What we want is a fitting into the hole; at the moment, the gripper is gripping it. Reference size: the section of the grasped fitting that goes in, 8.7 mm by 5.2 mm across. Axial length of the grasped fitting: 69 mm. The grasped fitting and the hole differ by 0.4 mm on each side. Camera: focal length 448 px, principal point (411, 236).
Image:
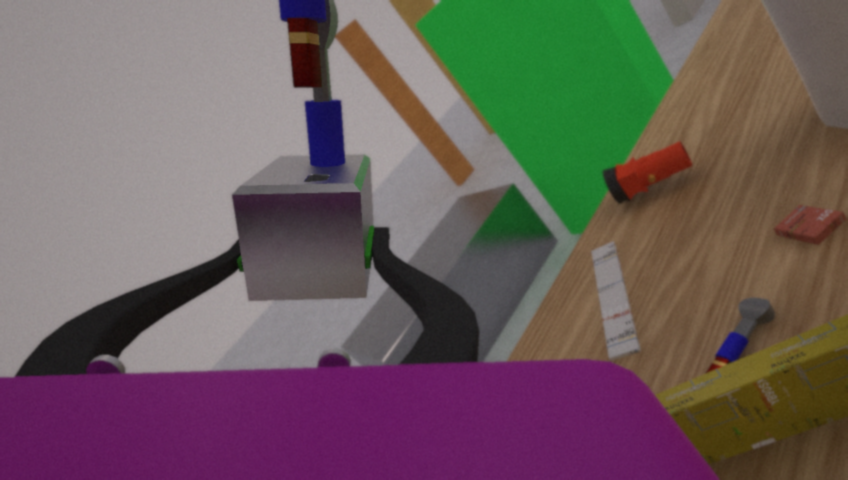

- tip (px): (309, 87)
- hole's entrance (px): (317, 177)
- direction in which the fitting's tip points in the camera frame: [0.02, 0.95, 0.31]
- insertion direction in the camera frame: [0.01, 0.94, 0.35]
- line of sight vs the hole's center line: 77.5°
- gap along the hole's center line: 24.3 mm
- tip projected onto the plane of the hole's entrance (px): (317, 177)
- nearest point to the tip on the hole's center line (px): (309, 87)
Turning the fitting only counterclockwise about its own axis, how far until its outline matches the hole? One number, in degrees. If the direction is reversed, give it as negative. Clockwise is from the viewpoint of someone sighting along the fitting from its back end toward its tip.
16.7
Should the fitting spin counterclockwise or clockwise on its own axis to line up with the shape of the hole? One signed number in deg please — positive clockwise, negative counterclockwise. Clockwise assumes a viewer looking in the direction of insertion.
-16.7
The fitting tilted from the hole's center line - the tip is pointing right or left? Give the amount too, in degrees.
left, 0.4°
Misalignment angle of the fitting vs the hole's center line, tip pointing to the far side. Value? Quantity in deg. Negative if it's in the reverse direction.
-2.4
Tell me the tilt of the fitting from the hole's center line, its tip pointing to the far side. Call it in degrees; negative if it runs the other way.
-2.4
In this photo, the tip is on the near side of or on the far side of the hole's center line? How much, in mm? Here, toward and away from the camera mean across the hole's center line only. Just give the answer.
far side, 0.1 mm
